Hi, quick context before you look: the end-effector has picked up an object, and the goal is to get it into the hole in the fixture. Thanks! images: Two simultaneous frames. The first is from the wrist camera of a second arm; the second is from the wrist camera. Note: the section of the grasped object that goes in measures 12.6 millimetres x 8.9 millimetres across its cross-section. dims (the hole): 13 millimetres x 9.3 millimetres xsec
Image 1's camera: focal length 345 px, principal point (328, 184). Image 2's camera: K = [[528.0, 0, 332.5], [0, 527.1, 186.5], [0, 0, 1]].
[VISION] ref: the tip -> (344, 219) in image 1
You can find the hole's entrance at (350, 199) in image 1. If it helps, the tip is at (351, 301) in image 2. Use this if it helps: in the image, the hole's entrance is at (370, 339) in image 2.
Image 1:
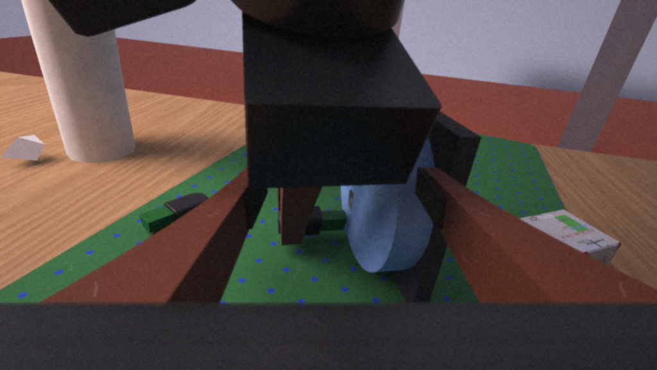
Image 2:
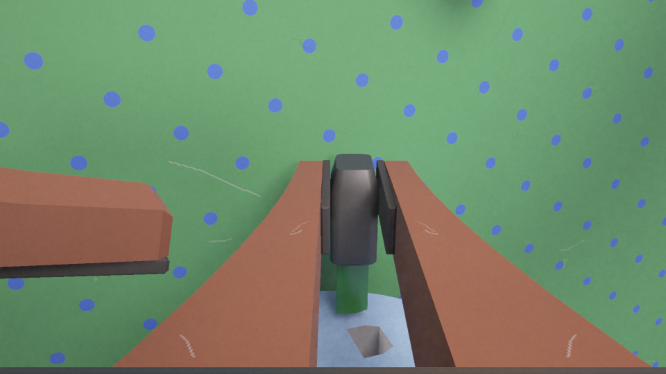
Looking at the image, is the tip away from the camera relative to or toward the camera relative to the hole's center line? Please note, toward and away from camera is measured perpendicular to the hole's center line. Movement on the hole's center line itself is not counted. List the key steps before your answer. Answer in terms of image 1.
Image 1: tip at (344, 219), hole at (350, 199)
Image 2: tip at (351, 301), hole at (370, 339)
Let g be the gap along the axis, d the offset away from image 1's camera, and s the offset downward in image 1
s ≈ 12.6 mm
In image 1 it looks 4.9 mm out along the axis: 0.96 g + 0.29 d - 0.01 s = 4.9
In image 2 it looks -6.0 mm across the axis (right is positive): 0.54 d - 0.84 s = -6.0
Solving: g = 2.7 mm, d = 8.5 mm
Answer: Away

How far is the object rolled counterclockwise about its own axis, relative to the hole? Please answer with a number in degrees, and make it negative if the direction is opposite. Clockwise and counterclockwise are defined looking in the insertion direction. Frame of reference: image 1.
-19

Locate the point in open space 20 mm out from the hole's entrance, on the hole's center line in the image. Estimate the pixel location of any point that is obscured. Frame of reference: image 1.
(320, 200)

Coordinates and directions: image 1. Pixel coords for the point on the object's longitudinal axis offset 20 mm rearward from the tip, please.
(314, 220)

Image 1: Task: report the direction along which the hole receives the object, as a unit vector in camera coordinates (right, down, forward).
[0.97, -0.03, 0.23]

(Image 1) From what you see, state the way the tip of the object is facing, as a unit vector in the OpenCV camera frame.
[0.97, -0.03, 0.22]

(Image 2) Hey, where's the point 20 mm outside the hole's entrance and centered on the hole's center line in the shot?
(372, 275)

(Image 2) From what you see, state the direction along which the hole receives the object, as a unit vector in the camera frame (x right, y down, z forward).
[0.00, 0.93, 0.36]

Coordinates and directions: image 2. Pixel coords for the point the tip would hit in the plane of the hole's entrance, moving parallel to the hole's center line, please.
(351, 309)

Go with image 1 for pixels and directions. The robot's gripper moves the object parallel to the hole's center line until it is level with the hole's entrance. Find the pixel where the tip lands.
(348, 218)
